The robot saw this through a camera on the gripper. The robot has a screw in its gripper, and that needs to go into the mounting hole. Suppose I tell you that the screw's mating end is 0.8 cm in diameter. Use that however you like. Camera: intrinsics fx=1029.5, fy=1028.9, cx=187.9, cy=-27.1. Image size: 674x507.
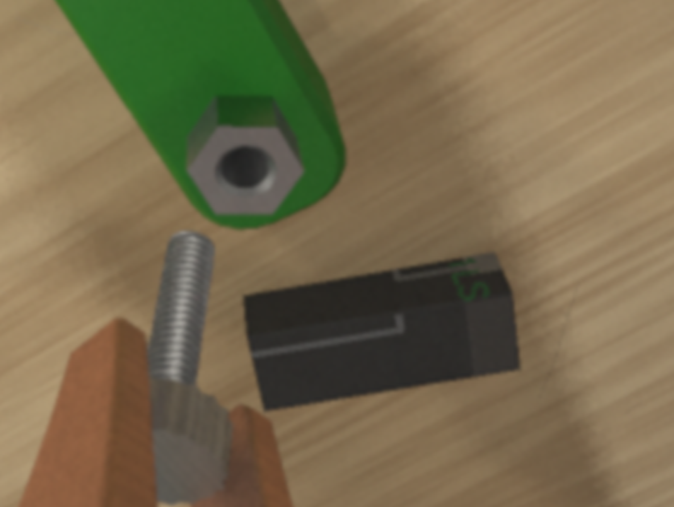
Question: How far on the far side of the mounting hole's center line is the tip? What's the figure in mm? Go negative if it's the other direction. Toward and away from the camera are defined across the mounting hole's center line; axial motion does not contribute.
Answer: 5

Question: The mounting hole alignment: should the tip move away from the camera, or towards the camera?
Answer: Towards

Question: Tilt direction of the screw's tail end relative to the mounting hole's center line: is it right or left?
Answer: Left

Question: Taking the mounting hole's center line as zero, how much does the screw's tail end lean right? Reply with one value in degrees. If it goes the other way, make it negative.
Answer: -9

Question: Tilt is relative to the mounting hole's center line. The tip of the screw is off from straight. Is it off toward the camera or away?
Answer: toward

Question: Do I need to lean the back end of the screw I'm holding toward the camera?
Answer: Yes.

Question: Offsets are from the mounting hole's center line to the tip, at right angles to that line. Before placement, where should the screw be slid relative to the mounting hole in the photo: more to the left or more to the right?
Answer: It should be slid more to the right.

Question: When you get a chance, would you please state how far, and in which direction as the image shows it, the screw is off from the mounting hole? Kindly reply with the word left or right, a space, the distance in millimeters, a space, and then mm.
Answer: left 10 mm

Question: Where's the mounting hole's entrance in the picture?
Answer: (245, 171)

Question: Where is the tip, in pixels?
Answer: (191, 245)

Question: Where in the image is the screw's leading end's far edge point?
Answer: (193, 261)

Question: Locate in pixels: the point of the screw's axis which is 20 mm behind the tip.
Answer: (173, 355)

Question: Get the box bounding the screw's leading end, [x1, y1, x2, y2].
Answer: [168, 229, 215, 261]

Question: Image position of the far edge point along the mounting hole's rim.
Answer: (246, 192)

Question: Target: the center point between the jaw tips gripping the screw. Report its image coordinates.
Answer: (173, 384)

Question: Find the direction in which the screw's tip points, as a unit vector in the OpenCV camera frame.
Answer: [0.13, -0.59, 0.80]

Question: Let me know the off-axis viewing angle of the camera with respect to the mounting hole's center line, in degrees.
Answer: 33

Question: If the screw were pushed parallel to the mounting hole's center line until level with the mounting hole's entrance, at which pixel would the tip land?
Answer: (190, 198)

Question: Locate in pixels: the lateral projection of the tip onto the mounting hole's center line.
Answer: (250, 216)
